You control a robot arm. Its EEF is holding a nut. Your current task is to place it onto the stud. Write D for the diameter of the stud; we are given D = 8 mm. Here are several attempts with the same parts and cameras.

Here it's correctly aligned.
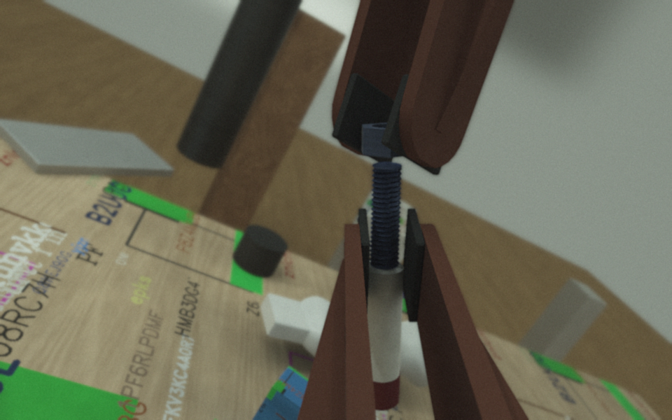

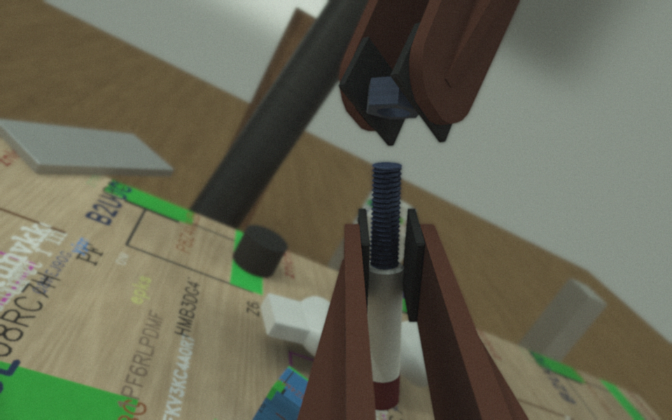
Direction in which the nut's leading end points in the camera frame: [-0.10, 0.99, -0.06]
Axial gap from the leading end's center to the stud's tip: 13.0 mm

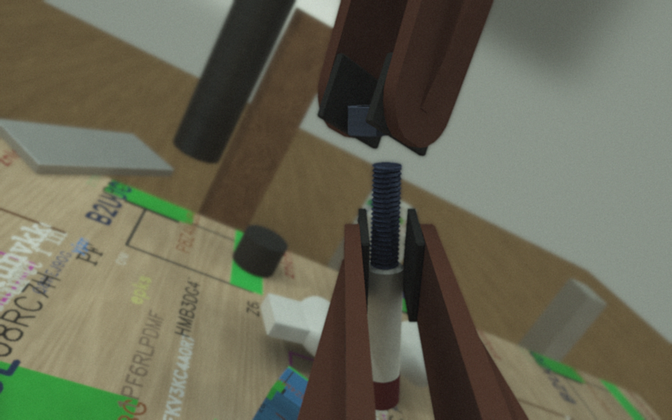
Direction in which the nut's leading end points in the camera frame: [0.02, 0.97, 0.25]
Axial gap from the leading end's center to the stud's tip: 7.6 mm

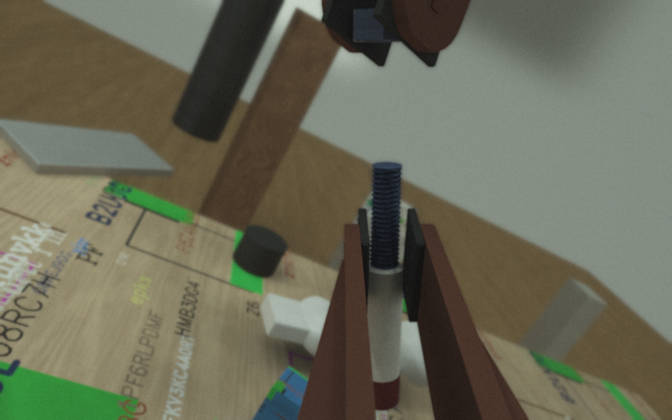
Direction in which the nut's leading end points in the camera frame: [0.00, 0.96, 0.28]
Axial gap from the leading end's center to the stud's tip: 29.6 mm

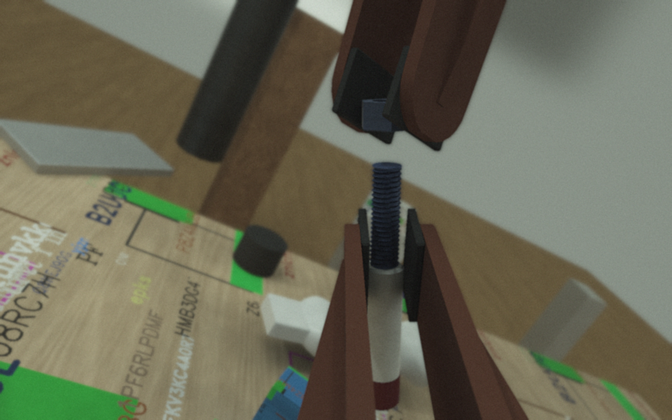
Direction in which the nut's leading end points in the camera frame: [0.00, 0.96, 0.28]
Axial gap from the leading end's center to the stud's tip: 9.0 mm

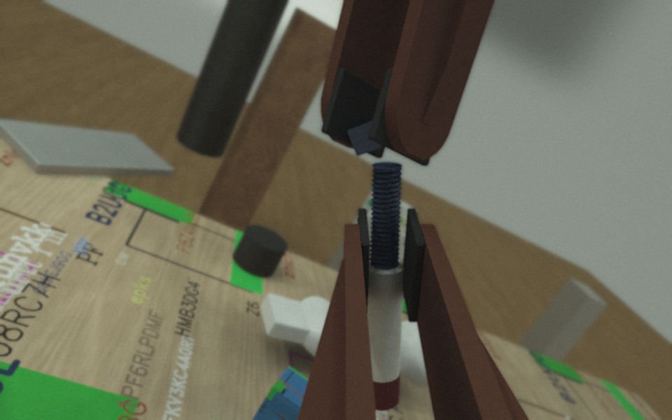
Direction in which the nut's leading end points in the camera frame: [0.36, 0.92, 0.13]
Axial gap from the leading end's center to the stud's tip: 4.4 mm
